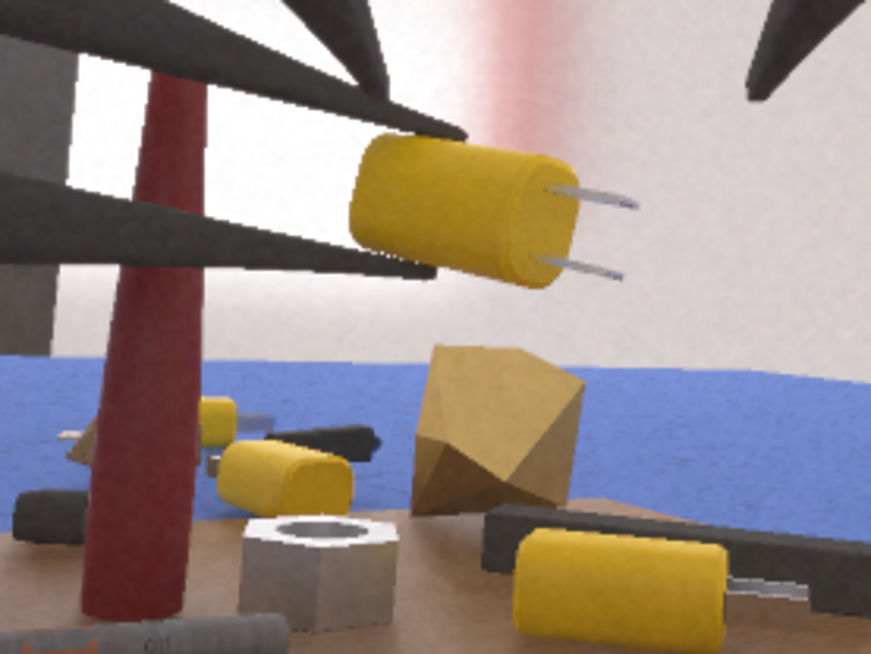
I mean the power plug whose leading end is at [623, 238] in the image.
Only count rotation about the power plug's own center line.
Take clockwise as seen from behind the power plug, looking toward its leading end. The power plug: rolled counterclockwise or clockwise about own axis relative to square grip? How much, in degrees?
0°
